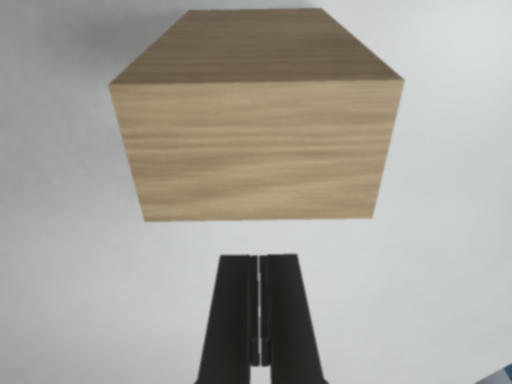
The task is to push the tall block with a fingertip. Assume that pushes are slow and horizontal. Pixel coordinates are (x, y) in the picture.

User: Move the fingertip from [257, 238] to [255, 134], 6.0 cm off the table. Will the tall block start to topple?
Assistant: Yes
